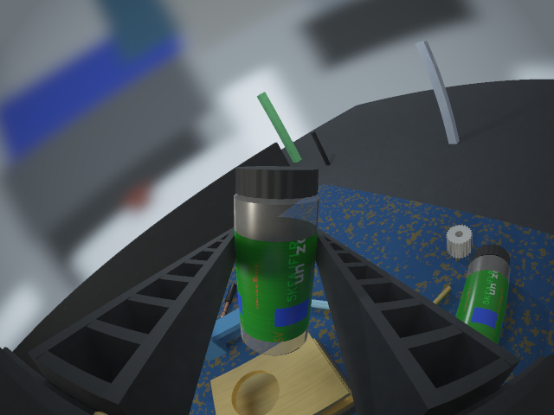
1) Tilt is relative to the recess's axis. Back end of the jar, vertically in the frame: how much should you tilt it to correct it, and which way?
29°, down
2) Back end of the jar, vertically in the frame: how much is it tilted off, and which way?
29°, up
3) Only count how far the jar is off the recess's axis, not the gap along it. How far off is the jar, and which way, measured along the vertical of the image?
44.8 mm toward the top
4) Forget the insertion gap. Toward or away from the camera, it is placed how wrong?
Too much toward the camera
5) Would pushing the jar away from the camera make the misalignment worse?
No
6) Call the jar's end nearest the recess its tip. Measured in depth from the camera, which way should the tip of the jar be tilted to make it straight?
Toward the camera
